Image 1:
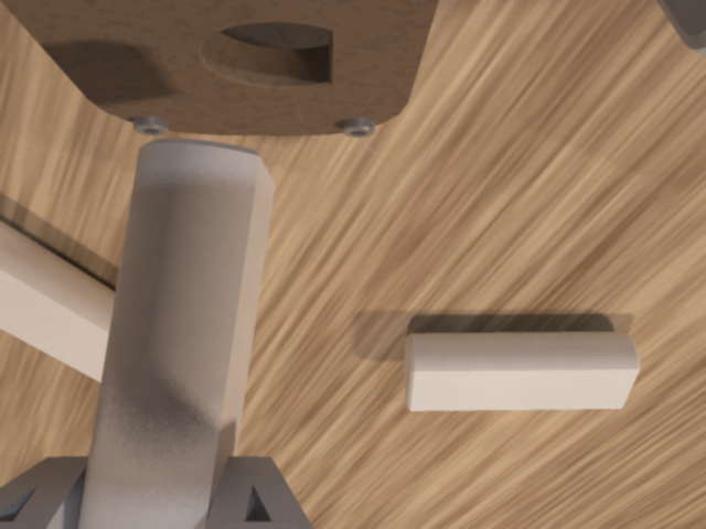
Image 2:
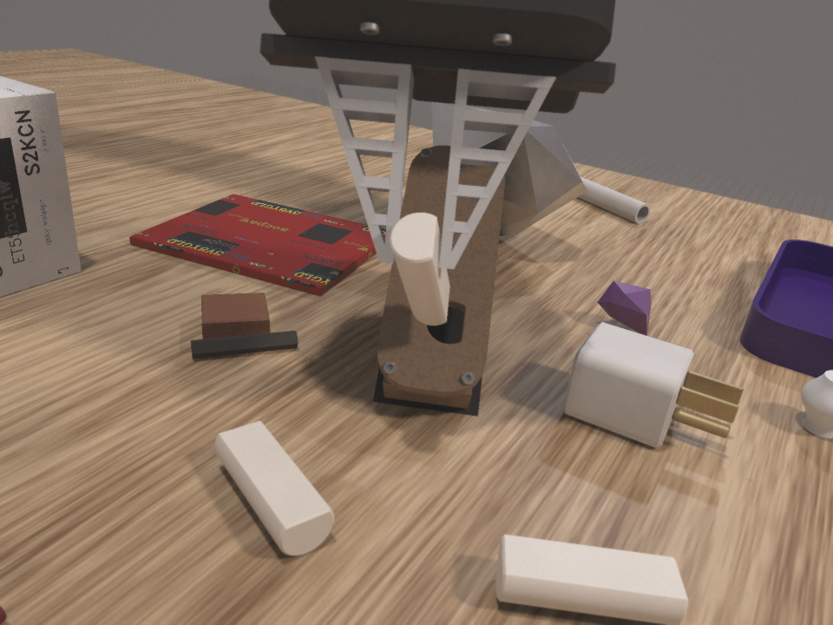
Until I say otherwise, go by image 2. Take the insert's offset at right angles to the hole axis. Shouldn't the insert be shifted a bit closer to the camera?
Yes
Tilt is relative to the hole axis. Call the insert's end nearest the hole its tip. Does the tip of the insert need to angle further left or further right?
Further left
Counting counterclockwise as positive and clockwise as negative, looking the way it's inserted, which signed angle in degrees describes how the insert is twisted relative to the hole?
2°
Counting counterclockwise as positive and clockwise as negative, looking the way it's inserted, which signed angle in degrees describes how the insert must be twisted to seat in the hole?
-2°
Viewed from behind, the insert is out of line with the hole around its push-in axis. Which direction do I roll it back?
Clockwise
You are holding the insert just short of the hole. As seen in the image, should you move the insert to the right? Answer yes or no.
Yes
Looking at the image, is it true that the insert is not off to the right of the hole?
Yes
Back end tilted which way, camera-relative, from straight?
Toward the camera.
